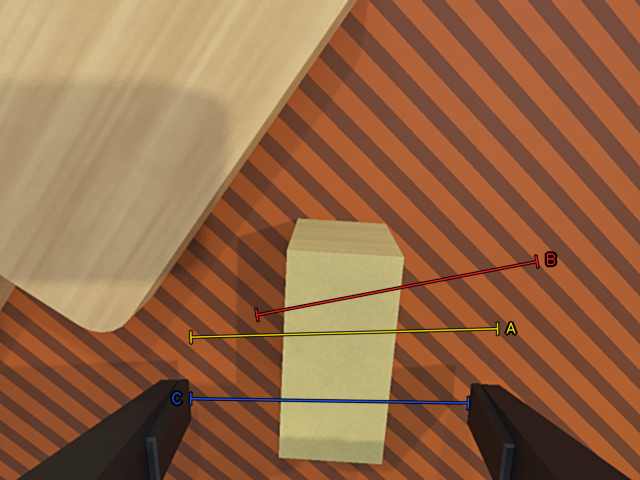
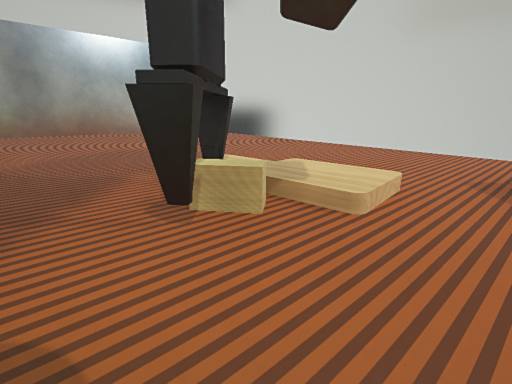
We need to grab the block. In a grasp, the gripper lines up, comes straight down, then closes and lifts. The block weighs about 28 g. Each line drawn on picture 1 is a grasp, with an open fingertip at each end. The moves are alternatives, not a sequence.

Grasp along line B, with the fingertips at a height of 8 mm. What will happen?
It's held firmly, and lifts cleanly.

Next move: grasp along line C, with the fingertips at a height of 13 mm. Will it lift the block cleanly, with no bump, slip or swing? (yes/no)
yes
